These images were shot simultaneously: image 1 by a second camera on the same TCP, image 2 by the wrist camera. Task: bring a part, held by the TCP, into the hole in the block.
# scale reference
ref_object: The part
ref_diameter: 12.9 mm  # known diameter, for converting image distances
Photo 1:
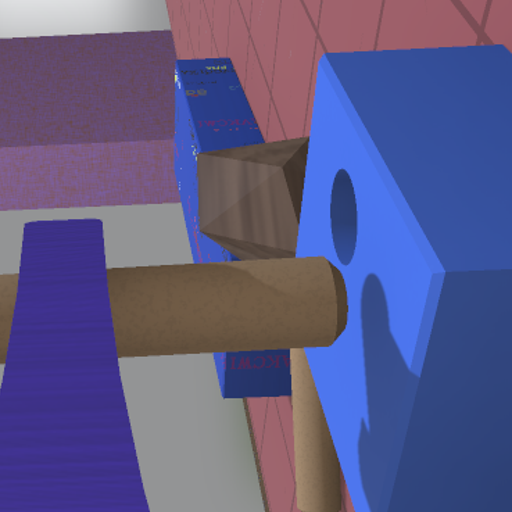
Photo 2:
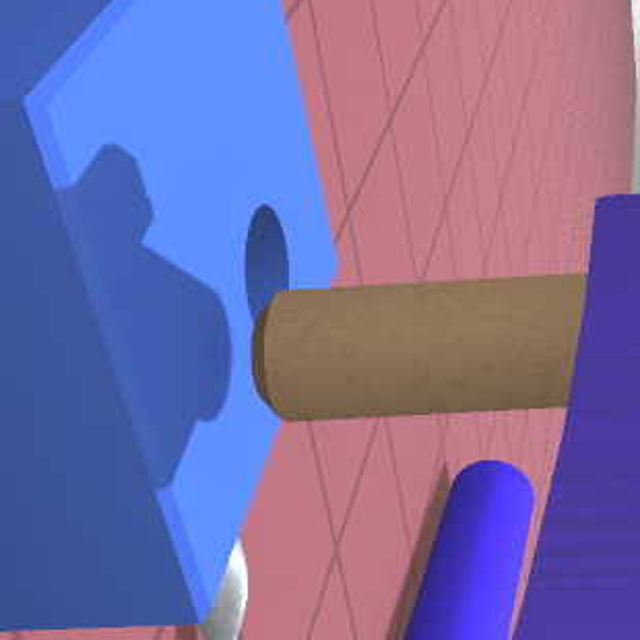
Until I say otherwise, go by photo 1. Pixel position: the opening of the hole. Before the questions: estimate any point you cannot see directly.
(343, 217)
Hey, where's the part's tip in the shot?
(339, 300)
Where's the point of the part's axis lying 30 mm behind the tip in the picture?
(128, 312)
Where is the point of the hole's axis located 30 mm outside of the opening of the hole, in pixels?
(151, 225)
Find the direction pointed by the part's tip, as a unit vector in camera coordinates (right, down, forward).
[1.00, -0.06, -0.04]
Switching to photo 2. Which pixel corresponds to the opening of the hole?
(268, 273)
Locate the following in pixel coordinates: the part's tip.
(266, 356)
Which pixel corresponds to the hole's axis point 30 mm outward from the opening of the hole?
(539, 261)
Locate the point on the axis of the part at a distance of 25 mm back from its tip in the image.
(519, 342)
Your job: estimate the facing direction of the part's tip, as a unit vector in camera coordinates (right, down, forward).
[-1.00, 0.06, 0.04]
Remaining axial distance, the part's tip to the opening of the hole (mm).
4.7 mm
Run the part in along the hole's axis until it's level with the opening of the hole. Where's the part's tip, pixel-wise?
(218, 358)
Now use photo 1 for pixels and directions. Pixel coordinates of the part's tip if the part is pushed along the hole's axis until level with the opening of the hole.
(372, 299)
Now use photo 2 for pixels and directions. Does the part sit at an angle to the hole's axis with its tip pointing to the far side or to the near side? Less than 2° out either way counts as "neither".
neither
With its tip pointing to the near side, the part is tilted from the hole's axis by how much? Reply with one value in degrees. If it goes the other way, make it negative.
-1
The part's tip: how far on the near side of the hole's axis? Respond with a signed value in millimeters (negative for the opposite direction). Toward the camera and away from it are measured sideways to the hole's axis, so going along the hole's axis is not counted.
15.7
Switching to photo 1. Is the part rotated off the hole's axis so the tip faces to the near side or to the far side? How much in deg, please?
Near side, 1°
